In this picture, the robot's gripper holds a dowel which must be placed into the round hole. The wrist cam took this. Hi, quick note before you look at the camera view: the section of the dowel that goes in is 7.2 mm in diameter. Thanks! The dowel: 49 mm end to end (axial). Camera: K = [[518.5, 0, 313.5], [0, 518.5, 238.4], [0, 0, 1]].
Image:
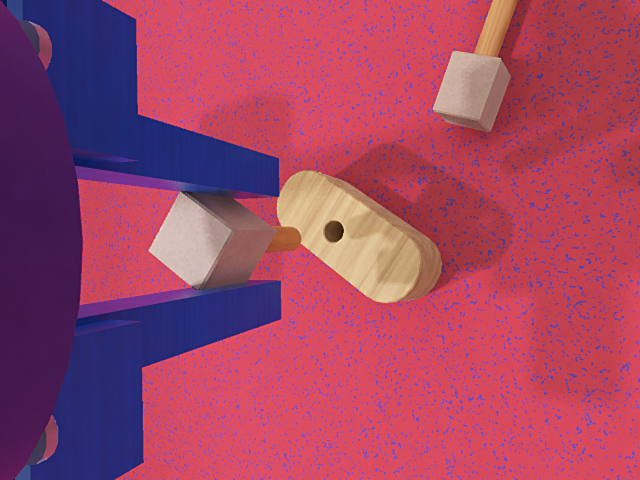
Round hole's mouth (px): [333, 231]
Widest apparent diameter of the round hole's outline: 22 px
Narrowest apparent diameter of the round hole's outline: 19 px
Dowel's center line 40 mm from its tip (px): [212, 240]
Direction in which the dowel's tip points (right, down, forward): [0.38, -0.01, 0.93]
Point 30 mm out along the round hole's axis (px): [282, 223]
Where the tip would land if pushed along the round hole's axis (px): [333, 243]
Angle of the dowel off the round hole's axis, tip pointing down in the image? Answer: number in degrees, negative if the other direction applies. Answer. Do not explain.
-3
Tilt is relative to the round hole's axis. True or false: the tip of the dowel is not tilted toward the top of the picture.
False
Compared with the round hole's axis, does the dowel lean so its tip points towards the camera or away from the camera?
Away
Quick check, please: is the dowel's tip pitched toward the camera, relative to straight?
No
